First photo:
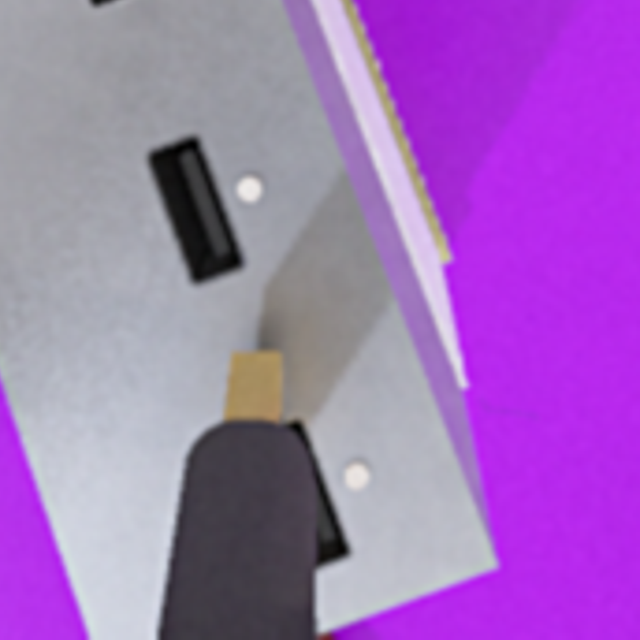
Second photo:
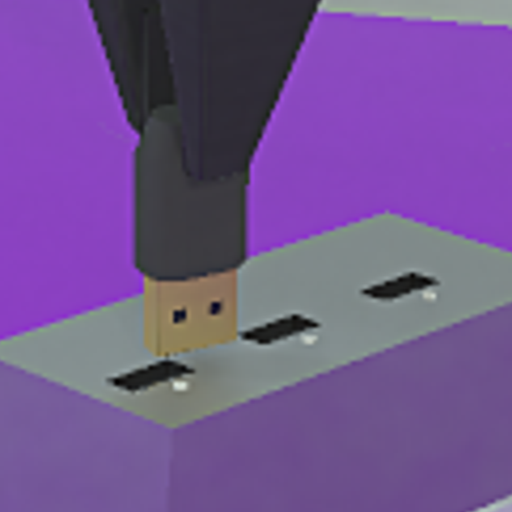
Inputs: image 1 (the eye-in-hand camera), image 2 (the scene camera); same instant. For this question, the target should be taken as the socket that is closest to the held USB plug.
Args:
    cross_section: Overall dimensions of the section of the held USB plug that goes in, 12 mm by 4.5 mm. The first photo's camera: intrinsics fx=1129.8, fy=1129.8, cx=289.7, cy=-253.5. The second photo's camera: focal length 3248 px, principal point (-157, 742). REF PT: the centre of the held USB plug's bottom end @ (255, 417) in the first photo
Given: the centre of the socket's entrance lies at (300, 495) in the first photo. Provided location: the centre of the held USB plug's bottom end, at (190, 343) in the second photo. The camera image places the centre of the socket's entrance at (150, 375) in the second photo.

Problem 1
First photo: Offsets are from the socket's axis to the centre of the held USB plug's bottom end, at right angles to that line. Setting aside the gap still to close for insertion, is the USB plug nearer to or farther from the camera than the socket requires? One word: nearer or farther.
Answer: nearer
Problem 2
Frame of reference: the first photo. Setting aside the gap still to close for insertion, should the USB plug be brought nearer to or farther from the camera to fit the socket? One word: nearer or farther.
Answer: farther
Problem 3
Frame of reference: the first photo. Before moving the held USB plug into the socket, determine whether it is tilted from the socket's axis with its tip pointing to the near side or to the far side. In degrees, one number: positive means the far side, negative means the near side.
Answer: -5
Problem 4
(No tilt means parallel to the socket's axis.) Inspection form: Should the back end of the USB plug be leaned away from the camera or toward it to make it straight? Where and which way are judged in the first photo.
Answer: The back end should be leaned 5° toward the camera.
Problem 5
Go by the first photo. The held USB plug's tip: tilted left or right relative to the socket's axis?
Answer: left
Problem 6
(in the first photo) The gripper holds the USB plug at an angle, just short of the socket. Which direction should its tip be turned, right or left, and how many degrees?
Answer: Right, 3 degrees
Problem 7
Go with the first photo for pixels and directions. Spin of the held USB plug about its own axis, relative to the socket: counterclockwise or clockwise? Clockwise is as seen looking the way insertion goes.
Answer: clockwise
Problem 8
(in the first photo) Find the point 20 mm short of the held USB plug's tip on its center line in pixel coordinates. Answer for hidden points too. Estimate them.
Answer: (243, 589)
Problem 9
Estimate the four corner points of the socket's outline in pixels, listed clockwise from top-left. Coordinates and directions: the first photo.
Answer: (248, 436), (301, 416), (353, 555), (299, 575)
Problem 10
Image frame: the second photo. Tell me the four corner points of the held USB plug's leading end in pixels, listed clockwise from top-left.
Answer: (142, 346), (222, 328), (237, 341), (157, 359)
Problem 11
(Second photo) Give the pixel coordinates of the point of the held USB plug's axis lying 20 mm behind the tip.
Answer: (190, 208)
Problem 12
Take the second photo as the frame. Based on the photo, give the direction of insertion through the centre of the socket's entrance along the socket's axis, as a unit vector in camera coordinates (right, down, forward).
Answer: [-0.02, 0.88, 0.48]
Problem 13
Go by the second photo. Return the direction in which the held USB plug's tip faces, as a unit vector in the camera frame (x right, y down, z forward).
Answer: [0.05, 0.84, 0.54]
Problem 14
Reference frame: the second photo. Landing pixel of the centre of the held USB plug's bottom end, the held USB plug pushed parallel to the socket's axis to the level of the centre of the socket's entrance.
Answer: (188, 358)
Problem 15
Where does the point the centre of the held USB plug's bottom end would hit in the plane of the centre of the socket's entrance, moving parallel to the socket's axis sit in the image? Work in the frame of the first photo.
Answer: (257, 404)
